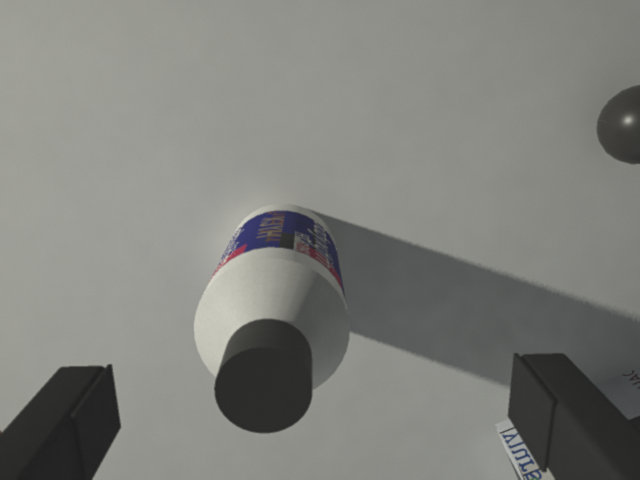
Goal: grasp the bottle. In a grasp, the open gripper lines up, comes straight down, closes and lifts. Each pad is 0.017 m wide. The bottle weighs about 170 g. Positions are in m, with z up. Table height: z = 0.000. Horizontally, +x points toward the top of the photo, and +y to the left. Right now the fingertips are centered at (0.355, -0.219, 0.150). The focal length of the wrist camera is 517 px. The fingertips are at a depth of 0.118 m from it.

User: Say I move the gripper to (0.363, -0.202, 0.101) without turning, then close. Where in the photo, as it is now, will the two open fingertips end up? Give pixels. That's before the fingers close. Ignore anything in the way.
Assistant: (112, 286) and (400, 279)

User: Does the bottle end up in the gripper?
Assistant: No.

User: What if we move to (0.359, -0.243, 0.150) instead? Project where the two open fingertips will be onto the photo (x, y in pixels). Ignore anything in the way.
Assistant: (222, 381) and (615, 371)

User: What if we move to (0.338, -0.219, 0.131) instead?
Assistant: (148, 413) and (478, 403)

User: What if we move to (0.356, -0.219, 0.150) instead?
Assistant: (116, 393) and (510, 382)

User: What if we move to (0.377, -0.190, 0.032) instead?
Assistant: (140, 197) and (347, 193)

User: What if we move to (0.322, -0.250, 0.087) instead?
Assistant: (274, 375) and (520, 369)

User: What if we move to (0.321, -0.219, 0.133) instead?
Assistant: (151, 470) and (475, 460)

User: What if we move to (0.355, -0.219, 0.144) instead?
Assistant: (125, 381) and (500, 371)
